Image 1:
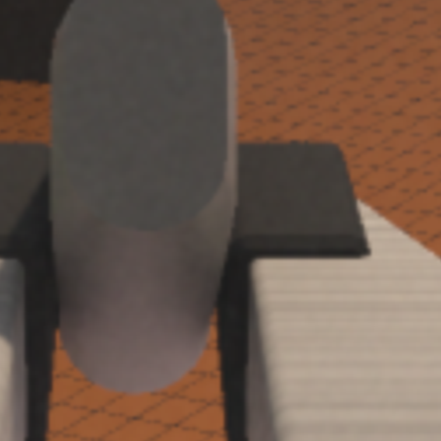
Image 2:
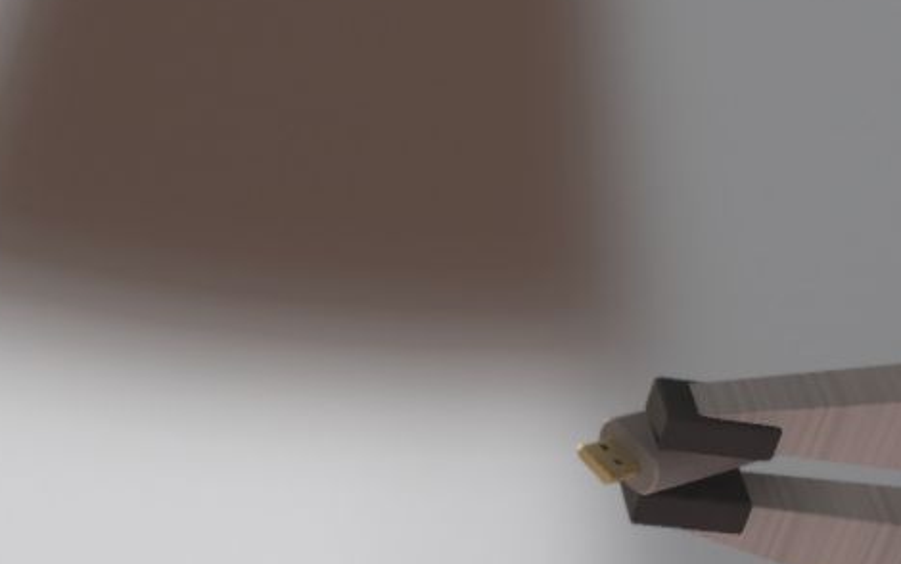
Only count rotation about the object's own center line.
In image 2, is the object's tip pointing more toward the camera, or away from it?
Toward

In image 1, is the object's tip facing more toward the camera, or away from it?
Away
